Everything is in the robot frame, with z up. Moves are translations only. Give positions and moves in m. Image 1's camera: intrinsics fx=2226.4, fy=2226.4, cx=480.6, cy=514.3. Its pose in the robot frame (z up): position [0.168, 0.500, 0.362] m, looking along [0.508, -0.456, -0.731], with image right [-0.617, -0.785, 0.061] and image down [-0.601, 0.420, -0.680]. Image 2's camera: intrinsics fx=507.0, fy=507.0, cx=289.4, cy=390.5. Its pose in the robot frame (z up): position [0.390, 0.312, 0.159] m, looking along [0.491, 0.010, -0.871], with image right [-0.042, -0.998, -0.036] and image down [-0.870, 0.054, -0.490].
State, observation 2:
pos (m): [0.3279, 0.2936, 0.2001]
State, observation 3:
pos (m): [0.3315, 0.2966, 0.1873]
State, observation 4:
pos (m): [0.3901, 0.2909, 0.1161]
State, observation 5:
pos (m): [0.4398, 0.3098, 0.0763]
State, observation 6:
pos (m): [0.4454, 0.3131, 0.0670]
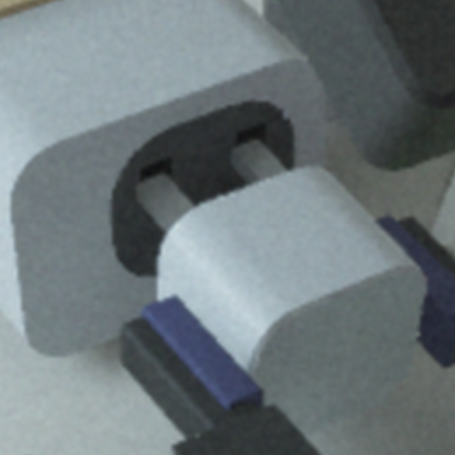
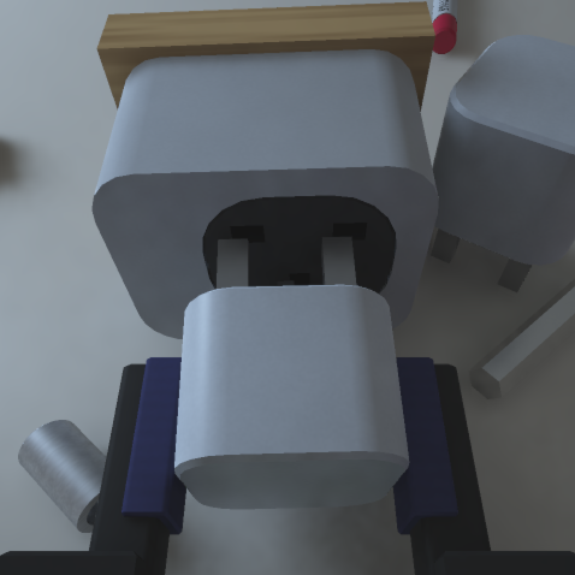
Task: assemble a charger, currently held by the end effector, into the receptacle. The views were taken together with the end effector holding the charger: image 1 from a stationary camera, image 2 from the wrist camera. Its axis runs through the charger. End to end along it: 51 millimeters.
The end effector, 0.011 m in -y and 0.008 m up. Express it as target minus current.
[0.0000, -0.0110, 0.0080]
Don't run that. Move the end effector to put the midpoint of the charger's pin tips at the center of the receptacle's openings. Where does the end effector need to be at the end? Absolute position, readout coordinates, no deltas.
[0.4464, 0.3098, 0.0676]
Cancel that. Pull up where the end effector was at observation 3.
[0.3315, 0.2966, 0.1873]
